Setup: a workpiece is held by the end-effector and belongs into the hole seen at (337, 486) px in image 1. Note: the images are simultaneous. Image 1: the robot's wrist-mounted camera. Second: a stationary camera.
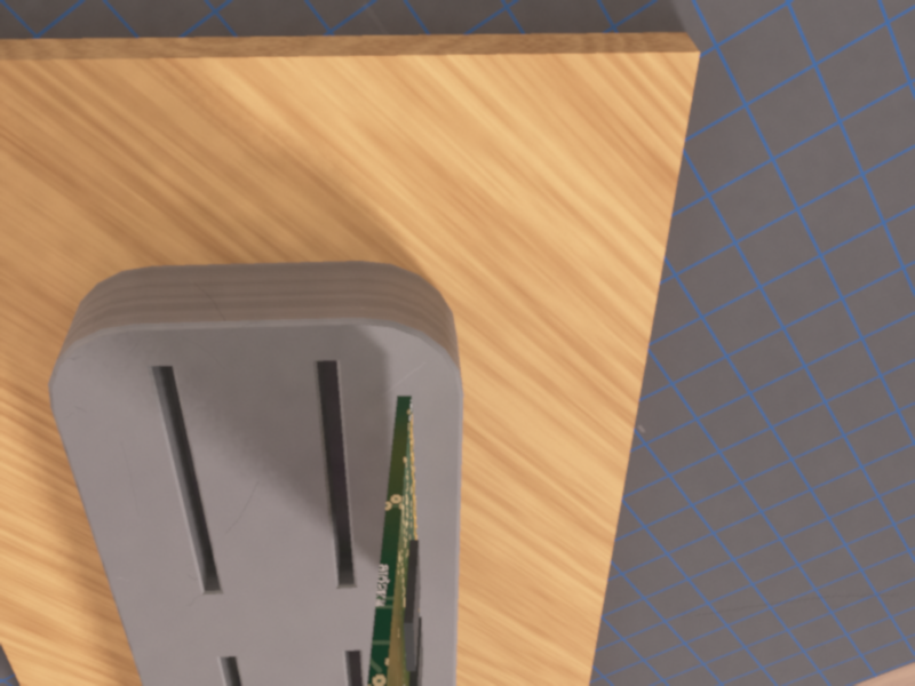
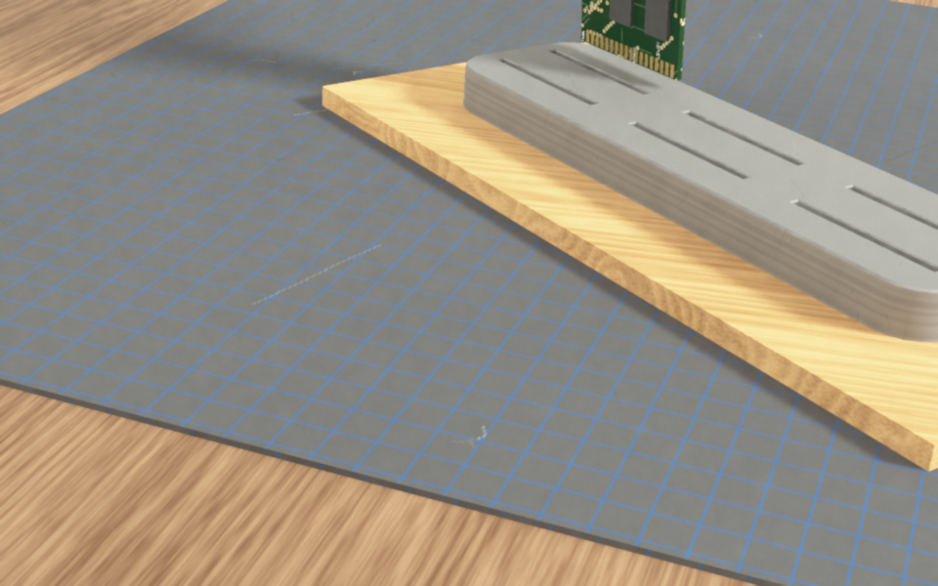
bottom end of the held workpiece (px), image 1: x=409, y=513
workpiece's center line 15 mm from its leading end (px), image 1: x=401, y=615
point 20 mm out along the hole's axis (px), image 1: x=332, y=623
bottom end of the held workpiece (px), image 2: x=629, y=59
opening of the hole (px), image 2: x=597, y=71
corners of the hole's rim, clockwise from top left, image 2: x=549, y=50, x=555, y=49, x=649, y=92, x=643, y=94
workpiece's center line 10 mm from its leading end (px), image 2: x=631, y=24
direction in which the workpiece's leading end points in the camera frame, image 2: [0.01, 0.87, 0.49]
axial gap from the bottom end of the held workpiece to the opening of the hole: 0.0027 m
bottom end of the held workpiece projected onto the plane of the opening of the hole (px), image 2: x=628, y=69
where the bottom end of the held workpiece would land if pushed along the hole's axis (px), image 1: x=409, y=497

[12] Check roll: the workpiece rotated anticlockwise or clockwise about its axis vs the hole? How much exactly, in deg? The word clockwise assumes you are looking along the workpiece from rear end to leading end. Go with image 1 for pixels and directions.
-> anticlockwise, 1°

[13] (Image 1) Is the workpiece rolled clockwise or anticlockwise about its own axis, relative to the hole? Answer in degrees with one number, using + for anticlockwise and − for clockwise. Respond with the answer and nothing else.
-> 1

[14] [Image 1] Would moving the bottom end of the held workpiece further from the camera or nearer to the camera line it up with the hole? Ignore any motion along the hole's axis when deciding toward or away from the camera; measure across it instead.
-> nearer

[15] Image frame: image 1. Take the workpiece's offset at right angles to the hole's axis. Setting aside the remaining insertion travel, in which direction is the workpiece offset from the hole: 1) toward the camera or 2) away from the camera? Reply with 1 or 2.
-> 2

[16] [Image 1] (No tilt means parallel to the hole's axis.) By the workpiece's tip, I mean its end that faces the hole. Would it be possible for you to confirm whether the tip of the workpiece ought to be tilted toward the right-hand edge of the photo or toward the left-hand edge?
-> It ought to be tilted toward the left-hand edge.

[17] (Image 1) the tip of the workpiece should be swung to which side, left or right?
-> left
